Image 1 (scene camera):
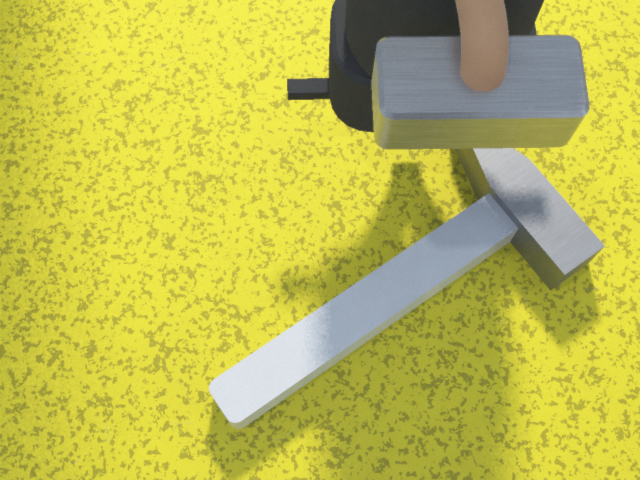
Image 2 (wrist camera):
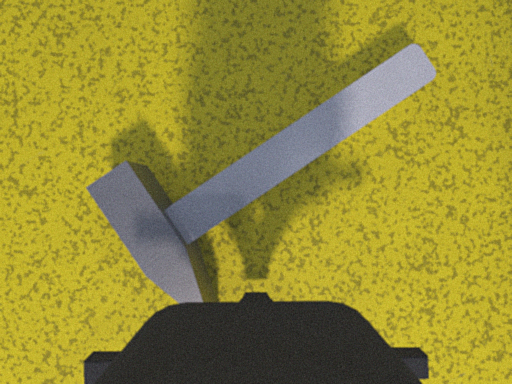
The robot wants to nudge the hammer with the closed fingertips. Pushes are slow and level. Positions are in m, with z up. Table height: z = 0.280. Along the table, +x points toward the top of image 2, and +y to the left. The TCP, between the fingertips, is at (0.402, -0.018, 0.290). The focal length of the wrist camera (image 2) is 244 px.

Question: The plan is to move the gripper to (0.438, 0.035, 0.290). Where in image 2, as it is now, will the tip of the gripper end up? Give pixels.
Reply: (164, 236)

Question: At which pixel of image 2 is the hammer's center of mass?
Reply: (172, 223)

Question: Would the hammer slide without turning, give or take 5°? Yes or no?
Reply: No
